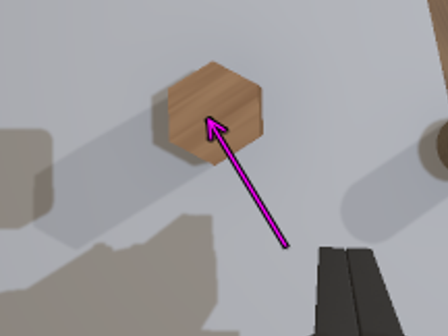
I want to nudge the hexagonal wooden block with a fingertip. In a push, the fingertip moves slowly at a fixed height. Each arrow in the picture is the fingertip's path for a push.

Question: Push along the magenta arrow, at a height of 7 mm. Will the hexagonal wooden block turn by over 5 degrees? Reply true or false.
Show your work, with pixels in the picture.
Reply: The push goes from [285, 246] to [209, 120].
In the picture, it goes mostly up.
The center of mass is at [218, 112].
The push's line passes left of the center of mass.
Pushing up, left of the center of mass, turns it clockwise.
Answer: true
